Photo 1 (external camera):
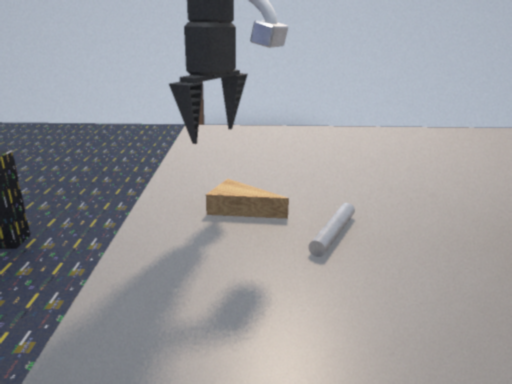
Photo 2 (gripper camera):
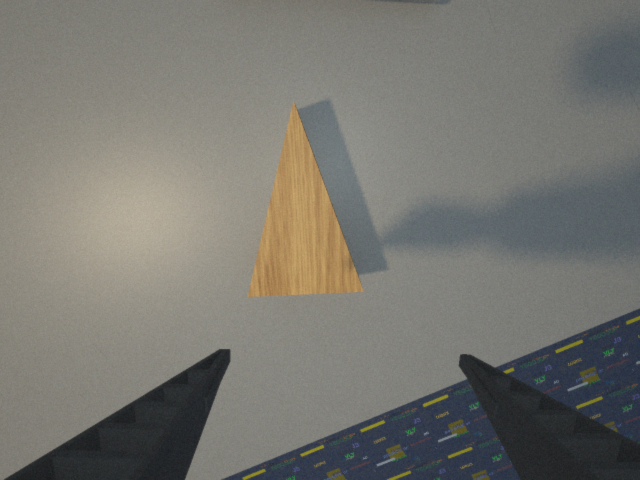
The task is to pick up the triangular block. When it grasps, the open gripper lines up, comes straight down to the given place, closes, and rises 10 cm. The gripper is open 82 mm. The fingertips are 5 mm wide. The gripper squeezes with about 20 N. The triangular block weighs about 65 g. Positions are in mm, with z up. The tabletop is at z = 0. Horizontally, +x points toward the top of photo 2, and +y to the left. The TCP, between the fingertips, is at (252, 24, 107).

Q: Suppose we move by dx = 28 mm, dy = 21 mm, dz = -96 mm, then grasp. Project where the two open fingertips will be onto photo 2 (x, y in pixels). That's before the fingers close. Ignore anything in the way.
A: (233, 227) and (367, 230)

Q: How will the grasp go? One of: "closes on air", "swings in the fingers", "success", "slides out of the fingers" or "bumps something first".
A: success

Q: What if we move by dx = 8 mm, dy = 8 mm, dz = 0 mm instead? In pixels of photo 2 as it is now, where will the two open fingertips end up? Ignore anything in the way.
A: (206, 335) and (438, 340)

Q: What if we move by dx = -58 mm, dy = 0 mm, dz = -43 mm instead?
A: (258, 409) and (416, 413)

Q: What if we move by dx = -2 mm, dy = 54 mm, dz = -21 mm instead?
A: (116, 331) and (311, 335)

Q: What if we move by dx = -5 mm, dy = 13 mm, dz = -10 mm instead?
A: (204, 351) and (414, 356)
